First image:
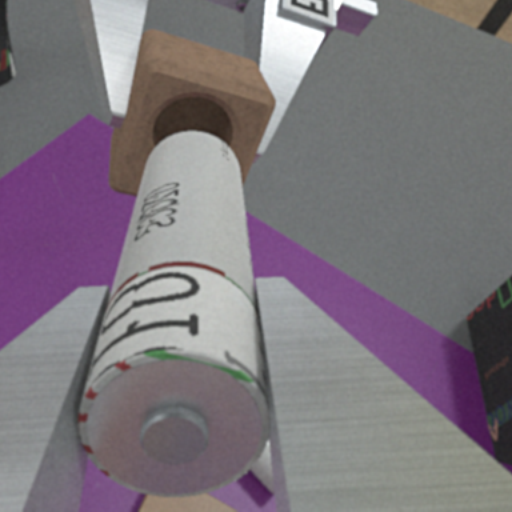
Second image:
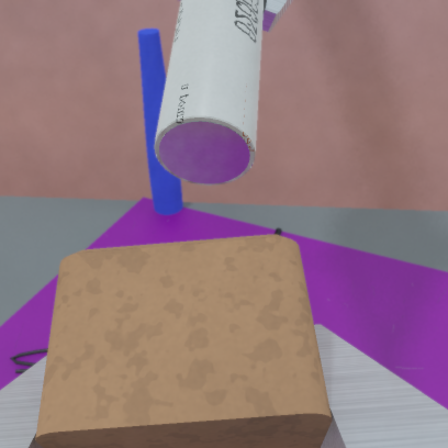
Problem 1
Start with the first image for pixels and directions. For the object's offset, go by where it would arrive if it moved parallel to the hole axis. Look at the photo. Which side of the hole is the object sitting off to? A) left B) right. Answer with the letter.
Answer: A
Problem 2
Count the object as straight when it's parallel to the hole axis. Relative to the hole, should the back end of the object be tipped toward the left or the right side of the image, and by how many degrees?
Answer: Toward the right side, 5.1 degrees
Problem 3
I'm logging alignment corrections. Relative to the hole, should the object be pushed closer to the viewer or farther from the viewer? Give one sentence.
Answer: It should be pushed farther from the viewer.
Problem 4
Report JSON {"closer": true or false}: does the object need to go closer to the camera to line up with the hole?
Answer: {"closer": false}
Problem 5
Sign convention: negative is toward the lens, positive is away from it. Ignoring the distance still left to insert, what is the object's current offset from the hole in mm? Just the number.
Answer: -4.7
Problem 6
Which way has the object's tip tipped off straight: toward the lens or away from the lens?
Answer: Away from the lens, by 8.1°.
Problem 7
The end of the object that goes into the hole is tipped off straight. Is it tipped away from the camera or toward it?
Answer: away
